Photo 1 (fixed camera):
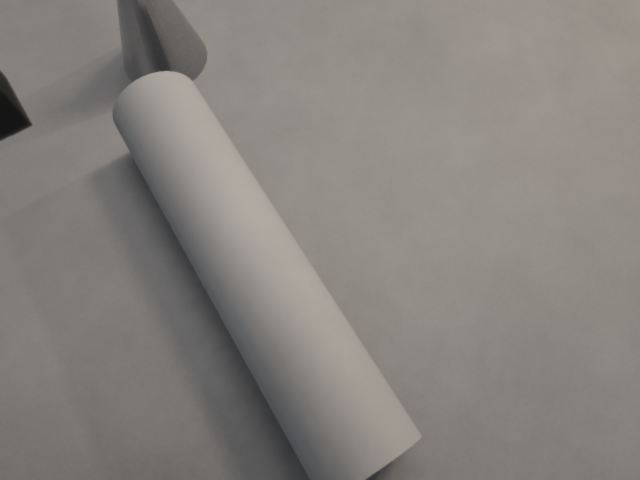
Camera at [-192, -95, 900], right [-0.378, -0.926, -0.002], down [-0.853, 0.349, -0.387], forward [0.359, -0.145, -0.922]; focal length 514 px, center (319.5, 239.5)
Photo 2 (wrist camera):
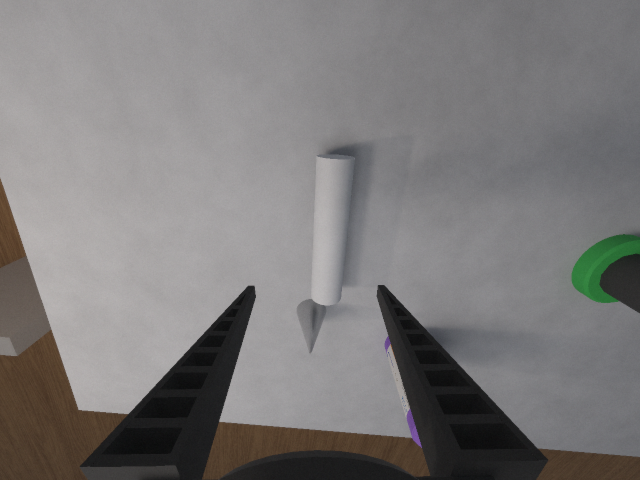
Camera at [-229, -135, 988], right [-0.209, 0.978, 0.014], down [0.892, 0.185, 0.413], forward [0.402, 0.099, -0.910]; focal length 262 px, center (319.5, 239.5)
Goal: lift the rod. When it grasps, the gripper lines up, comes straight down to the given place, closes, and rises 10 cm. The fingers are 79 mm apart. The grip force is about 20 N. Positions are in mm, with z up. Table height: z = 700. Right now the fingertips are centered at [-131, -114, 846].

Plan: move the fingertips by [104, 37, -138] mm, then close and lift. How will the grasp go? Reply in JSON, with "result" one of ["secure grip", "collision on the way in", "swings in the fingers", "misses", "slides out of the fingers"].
{"result": "misses"}

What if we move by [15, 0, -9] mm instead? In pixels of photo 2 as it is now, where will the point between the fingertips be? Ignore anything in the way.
[312, 300]

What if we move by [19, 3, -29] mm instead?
[314, 289]
